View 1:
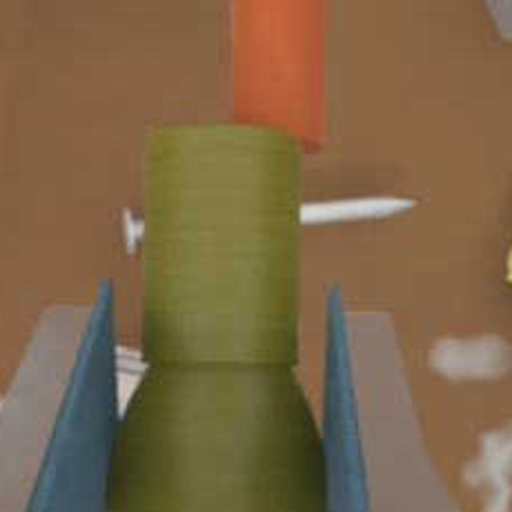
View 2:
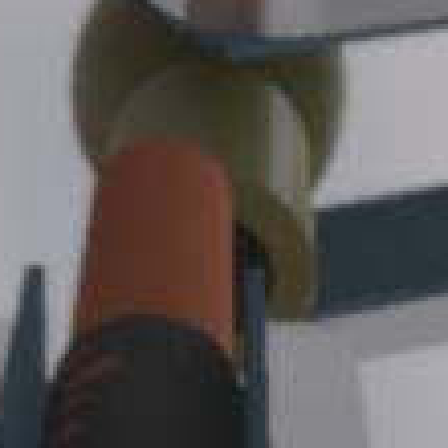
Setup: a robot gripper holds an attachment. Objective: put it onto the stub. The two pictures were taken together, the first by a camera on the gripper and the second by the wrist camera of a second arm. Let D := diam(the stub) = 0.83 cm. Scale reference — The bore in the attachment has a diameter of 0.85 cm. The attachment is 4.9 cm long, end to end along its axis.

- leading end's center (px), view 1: (223, 141)
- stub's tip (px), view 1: (276, 147)
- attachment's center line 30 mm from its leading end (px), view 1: (217, 489)
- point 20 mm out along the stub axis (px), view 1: (272, 373)
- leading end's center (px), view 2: (203, 278)
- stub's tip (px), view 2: (161, 205)
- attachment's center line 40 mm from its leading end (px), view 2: (210, 59)
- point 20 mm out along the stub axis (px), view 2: (170, 89)
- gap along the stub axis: 0 mm
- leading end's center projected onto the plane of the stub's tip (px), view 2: (203, 279)
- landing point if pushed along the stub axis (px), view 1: (223, 139)
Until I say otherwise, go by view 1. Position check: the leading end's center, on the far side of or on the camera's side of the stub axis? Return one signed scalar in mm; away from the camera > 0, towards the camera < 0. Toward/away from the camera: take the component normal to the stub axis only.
-3
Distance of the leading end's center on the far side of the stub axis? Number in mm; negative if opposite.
-3
